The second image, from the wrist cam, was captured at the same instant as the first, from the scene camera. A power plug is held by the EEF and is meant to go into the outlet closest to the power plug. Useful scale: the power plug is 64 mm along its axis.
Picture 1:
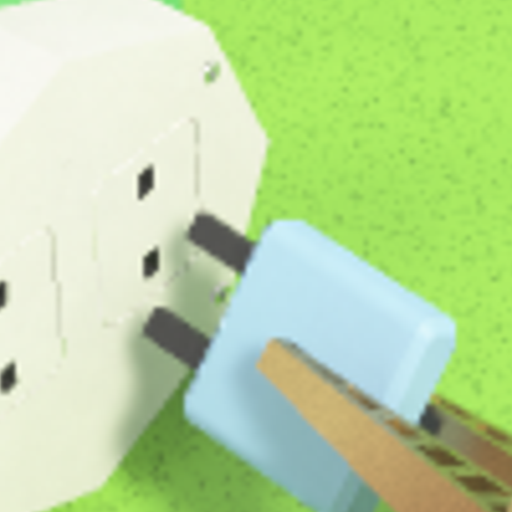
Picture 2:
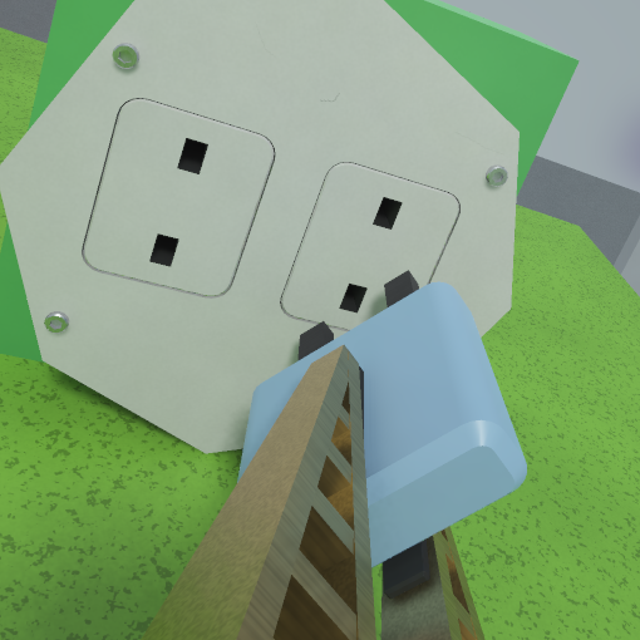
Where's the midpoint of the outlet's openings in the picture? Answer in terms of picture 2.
[370, 256]

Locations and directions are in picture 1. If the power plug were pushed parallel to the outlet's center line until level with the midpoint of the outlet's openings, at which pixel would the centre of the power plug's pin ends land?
[151, 259]

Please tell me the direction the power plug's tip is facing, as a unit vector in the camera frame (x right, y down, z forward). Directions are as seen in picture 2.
[-0.07, -0.35, 0.94]

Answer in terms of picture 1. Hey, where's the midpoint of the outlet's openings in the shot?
[148, 223]

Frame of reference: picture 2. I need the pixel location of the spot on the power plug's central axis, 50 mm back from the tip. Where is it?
[368, 465]

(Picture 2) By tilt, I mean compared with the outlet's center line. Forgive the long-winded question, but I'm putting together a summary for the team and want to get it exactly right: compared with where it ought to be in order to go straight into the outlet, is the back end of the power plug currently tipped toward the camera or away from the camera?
Toward

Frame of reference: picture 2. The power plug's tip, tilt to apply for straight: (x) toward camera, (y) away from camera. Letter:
x

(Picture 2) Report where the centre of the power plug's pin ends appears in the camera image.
[358, 308]

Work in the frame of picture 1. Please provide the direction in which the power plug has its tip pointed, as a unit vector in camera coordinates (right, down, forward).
[-0.70, -0.48, 0.53]

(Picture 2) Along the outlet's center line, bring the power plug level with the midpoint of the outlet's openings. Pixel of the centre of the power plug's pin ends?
[355, 294]

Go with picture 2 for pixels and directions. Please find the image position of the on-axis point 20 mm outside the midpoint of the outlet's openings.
[384, 301]

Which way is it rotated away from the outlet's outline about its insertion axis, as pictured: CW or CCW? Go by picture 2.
CW

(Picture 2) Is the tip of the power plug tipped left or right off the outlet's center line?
Right

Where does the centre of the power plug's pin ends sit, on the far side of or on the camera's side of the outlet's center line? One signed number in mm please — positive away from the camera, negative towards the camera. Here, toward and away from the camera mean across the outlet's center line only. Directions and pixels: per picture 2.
+8.3

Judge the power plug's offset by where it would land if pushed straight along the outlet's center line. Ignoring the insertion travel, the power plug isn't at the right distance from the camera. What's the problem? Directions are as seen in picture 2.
It's too far from the camera.

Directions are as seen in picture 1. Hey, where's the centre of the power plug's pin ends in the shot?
[174, 272]

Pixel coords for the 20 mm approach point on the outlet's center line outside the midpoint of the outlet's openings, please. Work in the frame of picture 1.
[224, 264]

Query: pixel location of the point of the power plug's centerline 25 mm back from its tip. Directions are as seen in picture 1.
[260, 331]

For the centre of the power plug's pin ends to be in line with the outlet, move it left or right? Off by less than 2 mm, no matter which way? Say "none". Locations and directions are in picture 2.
Right
